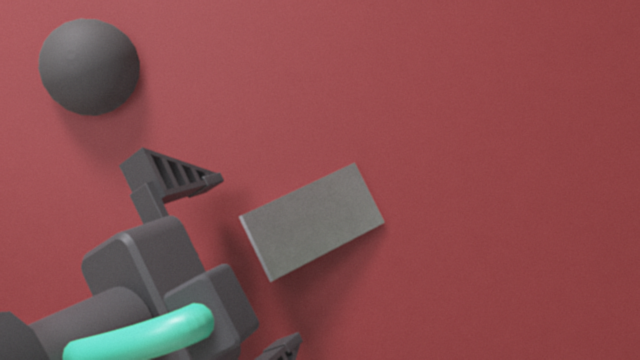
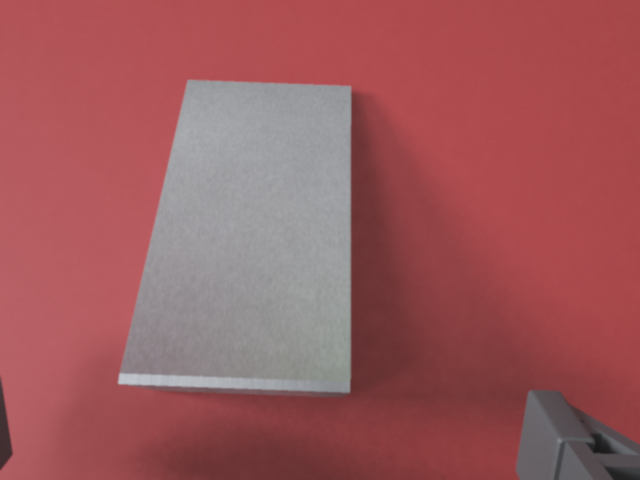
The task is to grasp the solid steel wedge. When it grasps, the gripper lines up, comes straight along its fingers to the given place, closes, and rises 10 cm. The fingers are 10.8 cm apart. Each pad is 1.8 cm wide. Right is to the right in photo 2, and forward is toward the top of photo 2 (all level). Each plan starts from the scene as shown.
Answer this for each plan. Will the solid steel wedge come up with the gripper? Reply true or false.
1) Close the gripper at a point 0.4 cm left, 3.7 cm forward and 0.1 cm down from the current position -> true
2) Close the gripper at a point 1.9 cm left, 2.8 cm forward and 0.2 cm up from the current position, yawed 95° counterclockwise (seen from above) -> false
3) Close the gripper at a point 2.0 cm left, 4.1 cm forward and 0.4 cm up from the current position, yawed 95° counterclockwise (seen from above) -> false
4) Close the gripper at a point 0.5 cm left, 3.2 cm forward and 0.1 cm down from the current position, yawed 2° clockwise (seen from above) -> true
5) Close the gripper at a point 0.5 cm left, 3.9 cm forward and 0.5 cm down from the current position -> true
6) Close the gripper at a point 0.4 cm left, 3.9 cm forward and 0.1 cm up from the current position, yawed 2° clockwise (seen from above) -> true
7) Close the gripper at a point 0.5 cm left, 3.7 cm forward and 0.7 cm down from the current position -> true
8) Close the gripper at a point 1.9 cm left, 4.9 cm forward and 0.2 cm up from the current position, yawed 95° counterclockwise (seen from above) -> false
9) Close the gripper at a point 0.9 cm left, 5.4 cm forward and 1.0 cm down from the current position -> true
